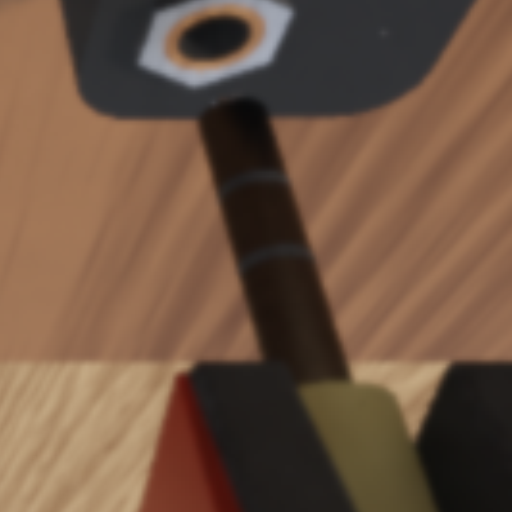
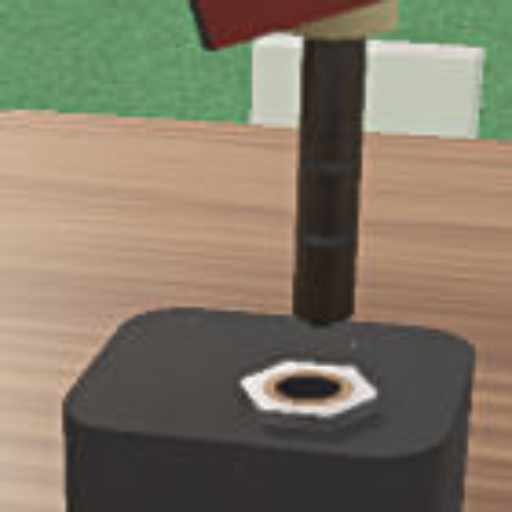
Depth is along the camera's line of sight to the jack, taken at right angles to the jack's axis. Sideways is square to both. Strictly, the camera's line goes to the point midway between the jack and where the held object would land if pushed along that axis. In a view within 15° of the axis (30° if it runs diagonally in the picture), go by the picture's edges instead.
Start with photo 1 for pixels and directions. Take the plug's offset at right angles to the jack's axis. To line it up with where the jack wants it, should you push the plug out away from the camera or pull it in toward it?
Pull in

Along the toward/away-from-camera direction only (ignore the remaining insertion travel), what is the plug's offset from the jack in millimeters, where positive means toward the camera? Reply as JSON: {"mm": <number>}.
{"mm": -1.1}

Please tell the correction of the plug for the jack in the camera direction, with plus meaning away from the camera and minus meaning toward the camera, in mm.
-1.1 mm
